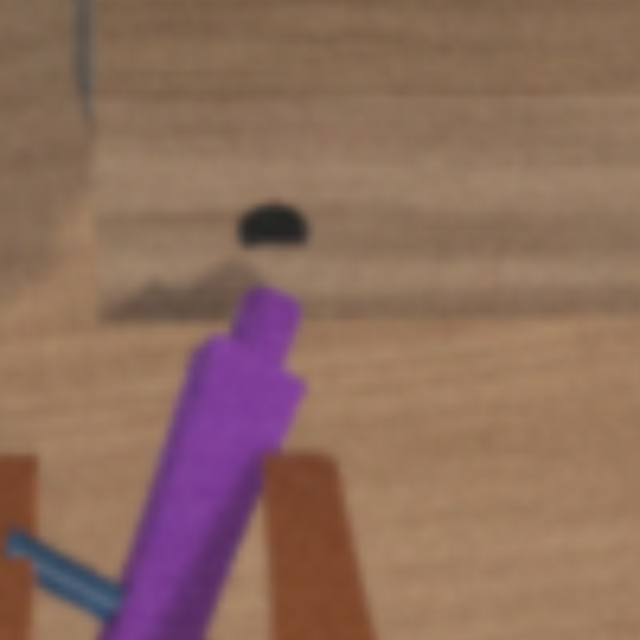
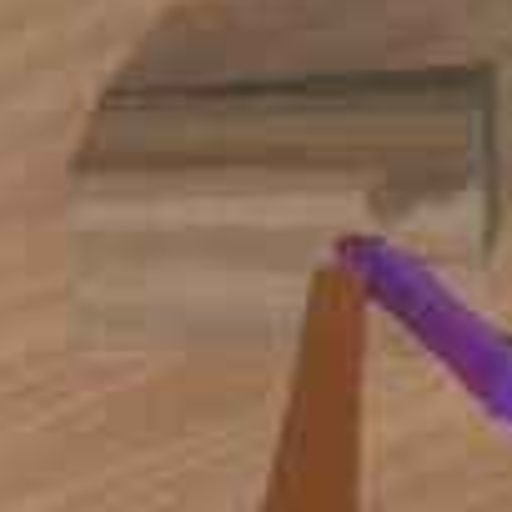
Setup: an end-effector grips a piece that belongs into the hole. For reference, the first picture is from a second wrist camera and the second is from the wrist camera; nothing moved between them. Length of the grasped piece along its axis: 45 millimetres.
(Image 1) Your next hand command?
Tilt the piece's back end 19° right and 10° closer to the camera, pivoting on its tip. Roll it 29° counterclockwise, as seen from its back end. Move the piece 2.3 mm closer to the camera. Then slide it straight in.
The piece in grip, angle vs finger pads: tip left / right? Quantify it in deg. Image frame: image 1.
Right, 18°
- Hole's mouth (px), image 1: [272, 230]
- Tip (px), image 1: [272, 304]
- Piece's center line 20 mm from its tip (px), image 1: [179, 561]
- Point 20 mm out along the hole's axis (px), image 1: [284, 454]
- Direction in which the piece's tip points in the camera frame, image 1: [0.28, -0.76, 0.58]
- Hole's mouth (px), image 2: [361, 250]
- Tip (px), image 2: [360, 251]
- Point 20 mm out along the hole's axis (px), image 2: [353, 353]
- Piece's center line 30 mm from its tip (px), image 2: [466, 342]
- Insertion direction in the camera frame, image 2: [-0.05, -0.37, 0.93]
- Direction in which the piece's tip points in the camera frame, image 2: [-0.36, -0.17, 0.92]
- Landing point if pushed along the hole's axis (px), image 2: [362, 229]
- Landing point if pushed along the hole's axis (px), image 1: [270, 255]
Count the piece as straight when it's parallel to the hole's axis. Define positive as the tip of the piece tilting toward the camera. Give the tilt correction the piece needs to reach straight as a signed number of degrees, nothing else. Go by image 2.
13
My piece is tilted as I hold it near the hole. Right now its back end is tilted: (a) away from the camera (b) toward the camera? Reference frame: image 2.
b
